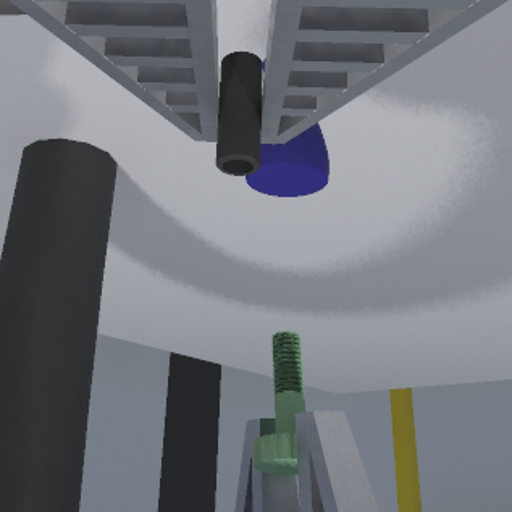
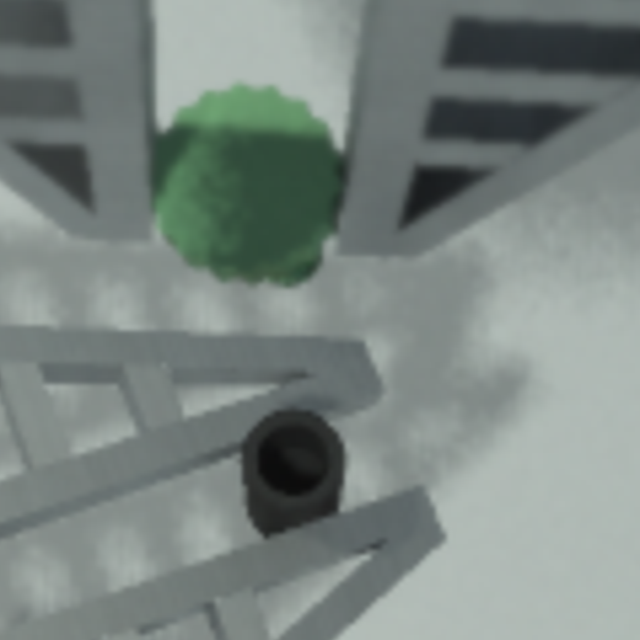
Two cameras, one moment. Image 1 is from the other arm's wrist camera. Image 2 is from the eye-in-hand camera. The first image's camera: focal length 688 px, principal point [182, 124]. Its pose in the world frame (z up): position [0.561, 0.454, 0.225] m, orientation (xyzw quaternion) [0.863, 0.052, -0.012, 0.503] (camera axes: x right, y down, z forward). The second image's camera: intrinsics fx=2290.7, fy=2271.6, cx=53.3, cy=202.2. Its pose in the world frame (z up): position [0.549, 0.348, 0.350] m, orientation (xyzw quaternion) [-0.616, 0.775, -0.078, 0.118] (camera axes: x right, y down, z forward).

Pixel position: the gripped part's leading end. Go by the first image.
[286, 336]

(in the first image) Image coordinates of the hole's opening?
[238, 166]

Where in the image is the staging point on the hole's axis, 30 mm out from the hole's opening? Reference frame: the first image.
[232, 327]

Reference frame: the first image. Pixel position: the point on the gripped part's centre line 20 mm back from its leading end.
[293, 465]

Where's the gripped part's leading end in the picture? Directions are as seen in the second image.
[288, 253]

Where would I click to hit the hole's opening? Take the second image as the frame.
[293, 459]

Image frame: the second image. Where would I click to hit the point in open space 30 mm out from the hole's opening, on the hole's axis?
[294, 391]

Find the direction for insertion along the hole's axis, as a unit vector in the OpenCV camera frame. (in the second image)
[0.10, 0.26, 0.96]

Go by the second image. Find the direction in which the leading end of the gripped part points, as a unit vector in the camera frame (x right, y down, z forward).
[0.23, 0.25, 0.94]

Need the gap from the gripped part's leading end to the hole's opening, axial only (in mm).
30.2 mm

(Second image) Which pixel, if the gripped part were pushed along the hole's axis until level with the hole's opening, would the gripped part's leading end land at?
[288, 342]

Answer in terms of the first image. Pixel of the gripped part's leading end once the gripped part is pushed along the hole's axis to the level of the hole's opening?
[285, 176]

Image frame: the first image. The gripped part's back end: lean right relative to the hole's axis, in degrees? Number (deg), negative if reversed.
+3

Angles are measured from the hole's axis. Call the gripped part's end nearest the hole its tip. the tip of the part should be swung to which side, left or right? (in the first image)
right

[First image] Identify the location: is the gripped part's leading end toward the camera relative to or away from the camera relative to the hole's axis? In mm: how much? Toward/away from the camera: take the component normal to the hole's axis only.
away, 3.5 mm

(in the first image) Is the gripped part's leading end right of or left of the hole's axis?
right

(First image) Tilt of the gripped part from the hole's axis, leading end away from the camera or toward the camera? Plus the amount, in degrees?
away, 7°

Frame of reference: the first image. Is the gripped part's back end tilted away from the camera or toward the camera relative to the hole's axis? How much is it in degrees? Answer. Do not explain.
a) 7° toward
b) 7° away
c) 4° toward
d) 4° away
a

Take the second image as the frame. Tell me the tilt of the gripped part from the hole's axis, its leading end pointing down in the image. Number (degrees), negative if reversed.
0
